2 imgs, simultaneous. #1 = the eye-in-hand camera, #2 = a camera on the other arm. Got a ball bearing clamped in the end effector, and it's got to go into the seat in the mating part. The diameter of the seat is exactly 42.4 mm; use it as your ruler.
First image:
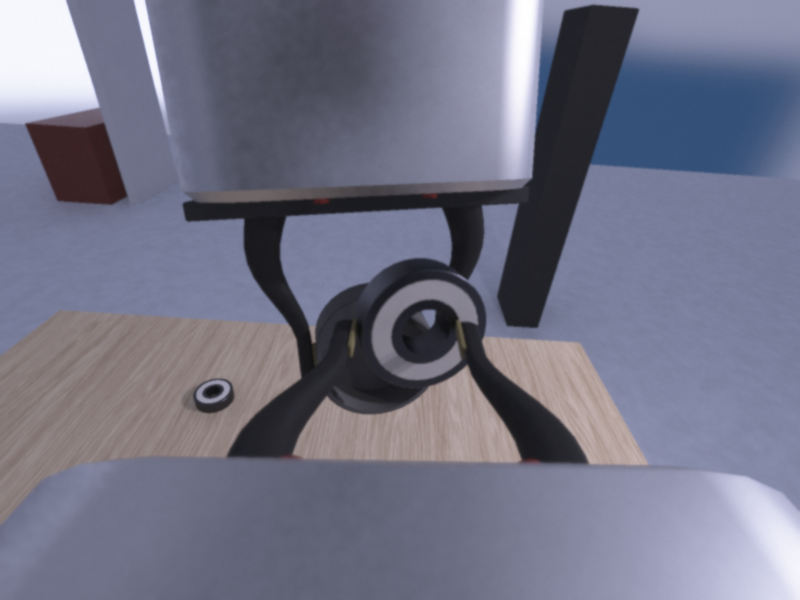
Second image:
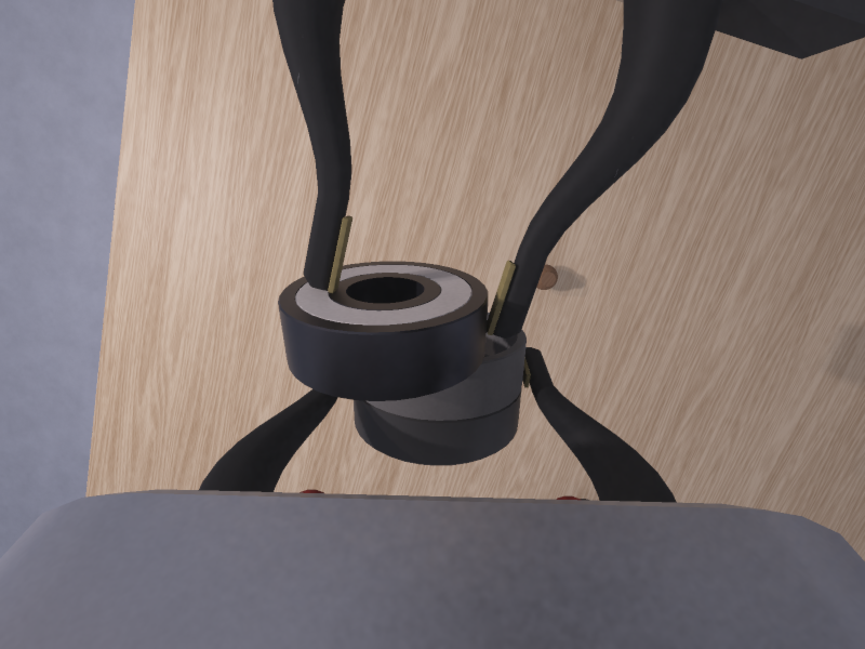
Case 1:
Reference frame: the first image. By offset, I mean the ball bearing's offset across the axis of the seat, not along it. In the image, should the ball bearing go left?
Yes
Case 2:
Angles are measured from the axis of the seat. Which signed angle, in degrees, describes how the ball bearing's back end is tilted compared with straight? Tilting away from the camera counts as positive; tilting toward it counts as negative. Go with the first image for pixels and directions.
-5°
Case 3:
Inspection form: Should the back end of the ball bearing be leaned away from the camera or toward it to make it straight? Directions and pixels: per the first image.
The back end should be leaned 5° away from the camera.
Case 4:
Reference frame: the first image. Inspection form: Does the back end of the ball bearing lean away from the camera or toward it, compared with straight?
The back end leans 5° toward the camera.
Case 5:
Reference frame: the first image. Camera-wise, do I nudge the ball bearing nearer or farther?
farther
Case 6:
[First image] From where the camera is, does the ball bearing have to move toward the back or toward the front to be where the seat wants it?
back
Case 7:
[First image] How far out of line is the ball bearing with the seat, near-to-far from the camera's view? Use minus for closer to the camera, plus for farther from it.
-19.3 mm
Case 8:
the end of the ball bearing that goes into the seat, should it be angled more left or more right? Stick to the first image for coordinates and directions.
right
